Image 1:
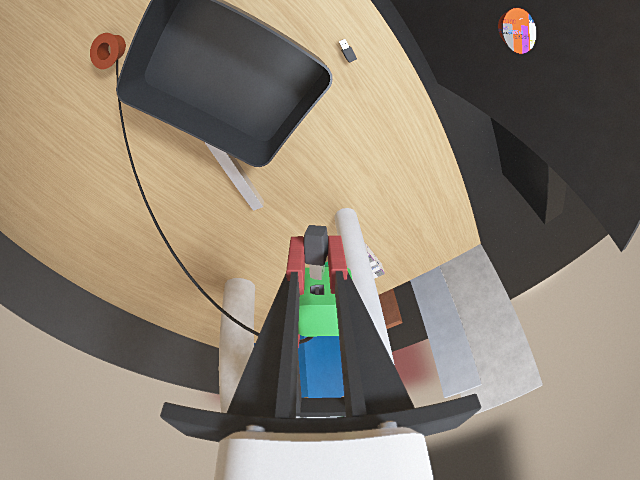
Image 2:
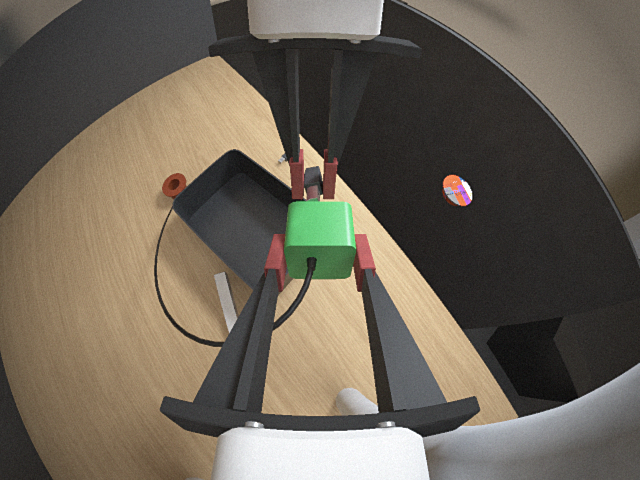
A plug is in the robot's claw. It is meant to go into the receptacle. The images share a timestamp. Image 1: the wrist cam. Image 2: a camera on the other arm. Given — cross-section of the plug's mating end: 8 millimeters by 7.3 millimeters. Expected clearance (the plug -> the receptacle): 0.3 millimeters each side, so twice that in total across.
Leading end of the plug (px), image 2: (313, 203)
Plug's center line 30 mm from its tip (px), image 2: (313, 173)
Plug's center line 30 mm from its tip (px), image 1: (315, 231)
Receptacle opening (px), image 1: (317, 289)

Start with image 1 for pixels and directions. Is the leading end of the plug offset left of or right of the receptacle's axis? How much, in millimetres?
Right, 0.1 mm
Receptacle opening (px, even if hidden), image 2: (312, 216)

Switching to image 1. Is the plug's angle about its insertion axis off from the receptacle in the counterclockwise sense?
No.
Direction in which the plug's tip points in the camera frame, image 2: [0.00, 0.81, -0.59]
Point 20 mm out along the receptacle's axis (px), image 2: (313, 193)
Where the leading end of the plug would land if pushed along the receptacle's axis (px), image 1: (317, 289)
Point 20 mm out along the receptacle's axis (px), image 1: (316, 264)
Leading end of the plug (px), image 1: (317, 275)
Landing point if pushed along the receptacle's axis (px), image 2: (312, 216)
